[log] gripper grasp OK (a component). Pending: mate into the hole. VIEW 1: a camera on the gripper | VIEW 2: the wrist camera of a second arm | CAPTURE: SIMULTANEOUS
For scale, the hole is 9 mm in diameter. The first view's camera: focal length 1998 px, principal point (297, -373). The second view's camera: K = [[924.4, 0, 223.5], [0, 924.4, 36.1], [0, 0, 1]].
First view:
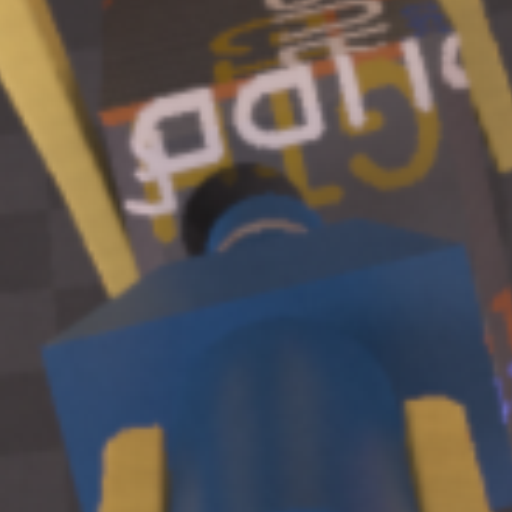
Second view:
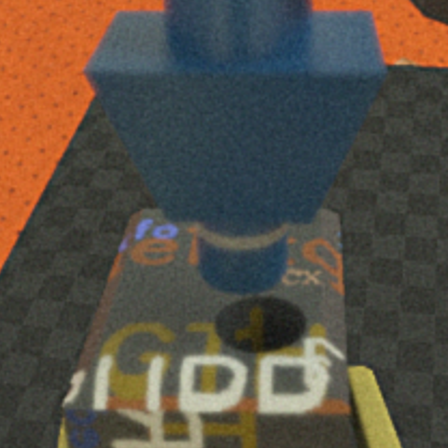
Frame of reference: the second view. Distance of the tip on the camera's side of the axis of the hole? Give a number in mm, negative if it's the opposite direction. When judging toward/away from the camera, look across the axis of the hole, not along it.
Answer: 0.2
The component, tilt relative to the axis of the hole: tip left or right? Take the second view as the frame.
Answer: Left
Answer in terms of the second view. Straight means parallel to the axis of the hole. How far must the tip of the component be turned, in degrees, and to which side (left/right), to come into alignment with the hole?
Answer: 2 degrees, right
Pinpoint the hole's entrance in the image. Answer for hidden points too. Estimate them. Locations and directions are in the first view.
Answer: (245, 225)
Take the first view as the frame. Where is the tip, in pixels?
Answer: (269, 252)
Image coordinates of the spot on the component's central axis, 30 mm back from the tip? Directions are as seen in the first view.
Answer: (290, 490)
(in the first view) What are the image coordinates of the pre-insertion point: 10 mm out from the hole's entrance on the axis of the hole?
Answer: (254, 285)
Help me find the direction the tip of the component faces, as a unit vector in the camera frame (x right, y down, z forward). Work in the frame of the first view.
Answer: [-0.05, -0.10, 0.99]
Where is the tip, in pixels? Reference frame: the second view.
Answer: (242, 269)
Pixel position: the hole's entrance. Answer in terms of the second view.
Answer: (260, 323)
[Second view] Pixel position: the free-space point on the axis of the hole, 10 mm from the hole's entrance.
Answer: (255, 233)
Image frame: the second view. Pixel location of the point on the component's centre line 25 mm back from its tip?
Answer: (238, 19)
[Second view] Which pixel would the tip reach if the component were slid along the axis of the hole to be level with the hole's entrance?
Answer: (246, 325)
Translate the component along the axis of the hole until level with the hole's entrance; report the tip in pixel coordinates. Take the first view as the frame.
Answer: (262, 215)
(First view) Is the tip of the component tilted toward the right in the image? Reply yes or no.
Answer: yes
